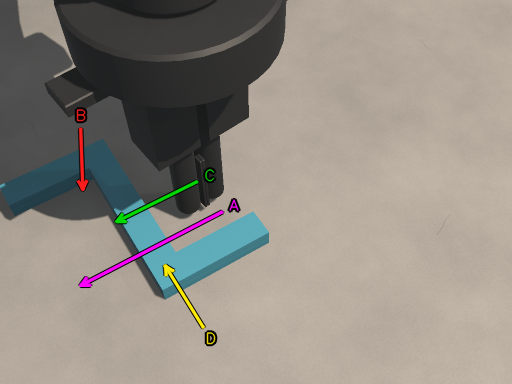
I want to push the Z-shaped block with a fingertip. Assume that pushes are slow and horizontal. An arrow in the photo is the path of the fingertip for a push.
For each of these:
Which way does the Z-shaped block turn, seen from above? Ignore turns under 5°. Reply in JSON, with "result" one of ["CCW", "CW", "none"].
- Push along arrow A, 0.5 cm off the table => {"result": "CW"}
